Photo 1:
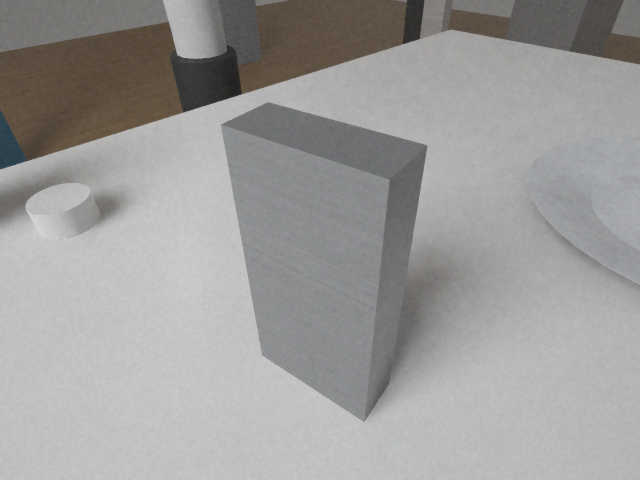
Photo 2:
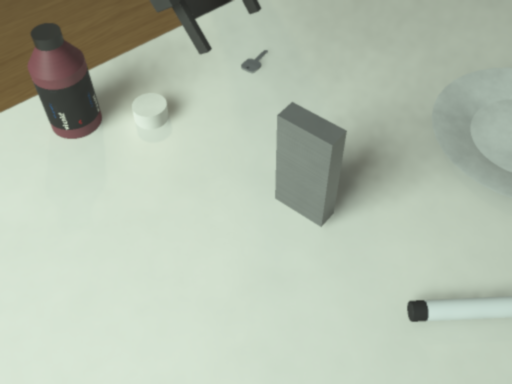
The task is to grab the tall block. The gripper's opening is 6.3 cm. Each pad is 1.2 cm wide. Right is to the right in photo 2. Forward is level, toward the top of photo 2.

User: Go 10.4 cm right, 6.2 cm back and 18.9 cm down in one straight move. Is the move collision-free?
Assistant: No
